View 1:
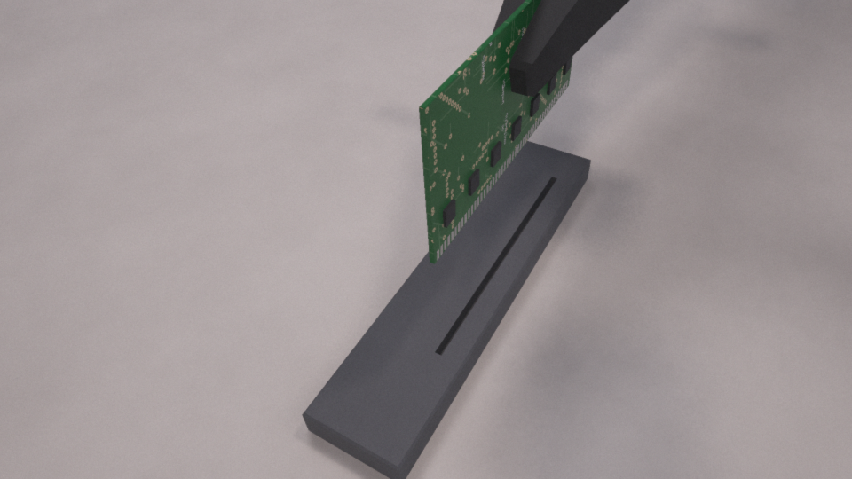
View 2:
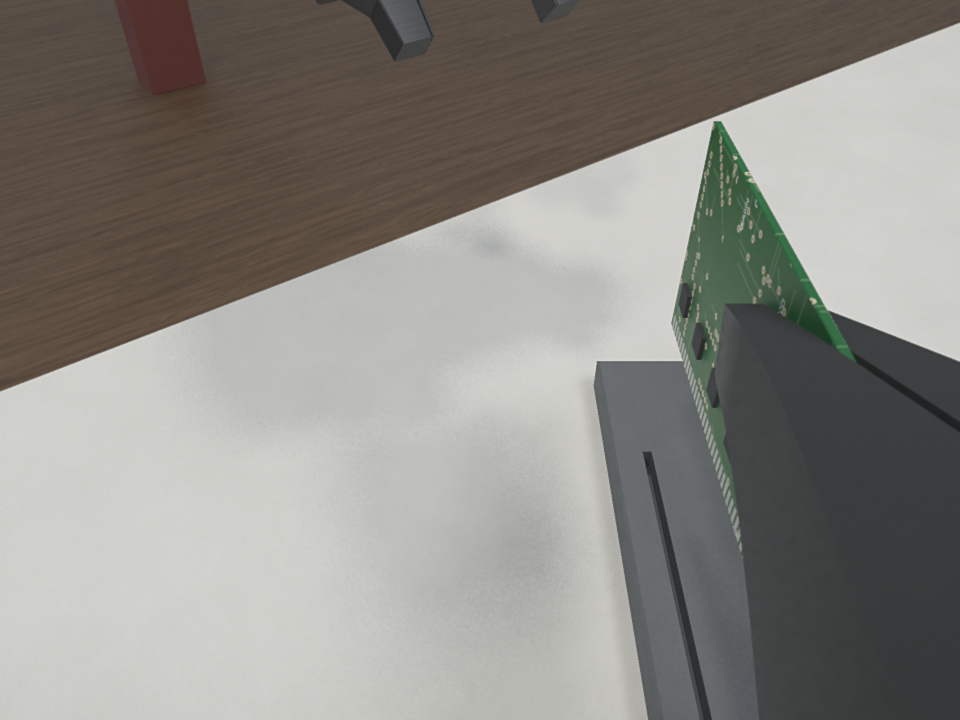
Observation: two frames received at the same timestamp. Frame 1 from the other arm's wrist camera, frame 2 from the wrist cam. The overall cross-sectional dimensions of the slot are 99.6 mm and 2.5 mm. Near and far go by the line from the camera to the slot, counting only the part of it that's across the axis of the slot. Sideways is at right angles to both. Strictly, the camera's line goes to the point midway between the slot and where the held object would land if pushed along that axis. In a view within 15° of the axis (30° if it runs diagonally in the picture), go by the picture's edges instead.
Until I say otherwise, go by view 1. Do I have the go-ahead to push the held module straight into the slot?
Yes. It's lined up and straight, so slide it straight in.

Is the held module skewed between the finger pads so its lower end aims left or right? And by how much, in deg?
0°
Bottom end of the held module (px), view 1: [509, 161]
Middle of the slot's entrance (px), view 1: [503, 254]
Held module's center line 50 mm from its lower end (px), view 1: [519, 11]
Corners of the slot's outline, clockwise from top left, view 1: [550, 179], [555, 180], [443, 351], [437, 348]
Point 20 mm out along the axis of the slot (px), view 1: [506, 216]
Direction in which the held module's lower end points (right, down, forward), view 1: [0.05, 0.69, 0.73]
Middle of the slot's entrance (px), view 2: [682, 614]
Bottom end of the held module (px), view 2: [723, 485]
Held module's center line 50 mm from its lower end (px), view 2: [795, 266]
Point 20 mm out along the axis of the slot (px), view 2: [699, 563]
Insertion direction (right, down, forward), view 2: [0.00, 0.75, 0.66]
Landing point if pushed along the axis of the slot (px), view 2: [682, 612]
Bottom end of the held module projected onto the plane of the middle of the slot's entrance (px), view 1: [503, 255]
